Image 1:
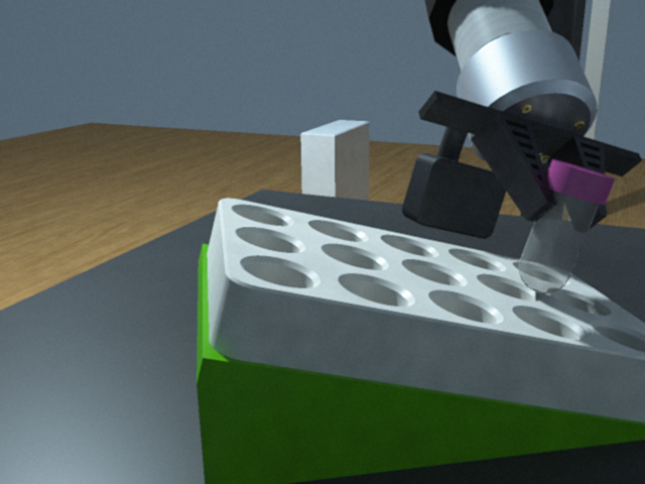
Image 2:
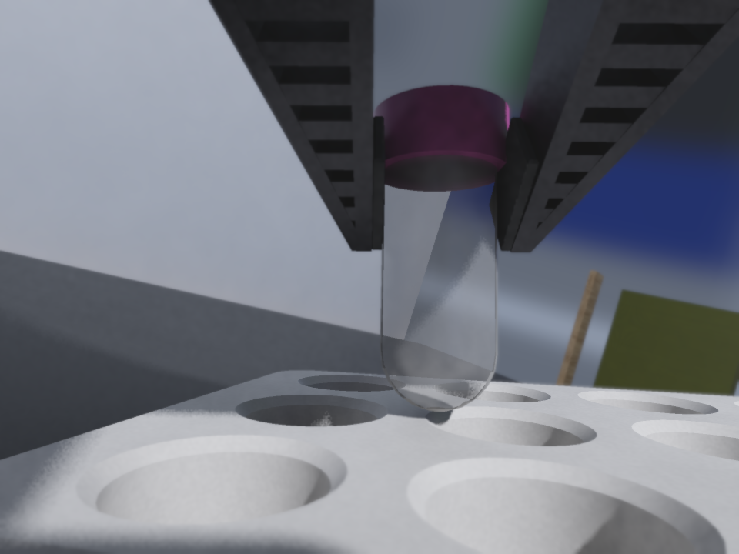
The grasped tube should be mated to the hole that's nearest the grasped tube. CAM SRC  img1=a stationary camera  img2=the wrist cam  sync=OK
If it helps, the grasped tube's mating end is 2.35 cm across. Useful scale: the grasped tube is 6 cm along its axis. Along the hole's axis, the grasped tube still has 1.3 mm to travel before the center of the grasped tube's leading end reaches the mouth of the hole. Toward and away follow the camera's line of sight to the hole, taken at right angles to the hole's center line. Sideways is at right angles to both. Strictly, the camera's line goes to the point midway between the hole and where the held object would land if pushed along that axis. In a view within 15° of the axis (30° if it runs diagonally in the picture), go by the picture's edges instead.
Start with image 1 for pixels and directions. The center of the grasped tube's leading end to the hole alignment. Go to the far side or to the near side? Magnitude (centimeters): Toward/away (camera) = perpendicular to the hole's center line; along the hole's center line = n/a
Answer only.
near side, 0.6 cm

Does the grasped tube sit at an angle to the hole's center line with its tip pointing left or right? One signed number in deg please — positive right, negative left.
-0.8

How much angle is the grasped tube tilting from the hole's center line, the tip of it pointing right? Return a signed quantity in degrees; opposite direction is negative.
-0.8
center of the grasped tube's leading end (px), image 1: (536, 290)
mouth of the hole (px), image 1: (508, 287)
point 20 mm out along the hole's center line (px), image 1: (522, 247)
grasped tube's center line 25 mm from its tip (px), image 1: (555, 241)
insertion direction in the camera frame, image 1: [-0.25, 0.93, 0.26]
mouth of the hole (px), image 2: (506, 422)
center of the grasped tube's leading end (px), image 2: (437, 409)
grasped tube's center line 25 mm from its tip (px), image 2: (438, 284)
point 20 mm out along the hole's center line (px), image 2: (508, 318)
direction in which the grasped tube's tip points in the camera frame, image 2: [-0.02, 1.00, -0.08]
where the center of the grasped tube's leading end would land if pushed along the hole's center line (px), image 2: (436, 415)
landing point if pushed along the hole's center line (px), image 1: (535, 293)
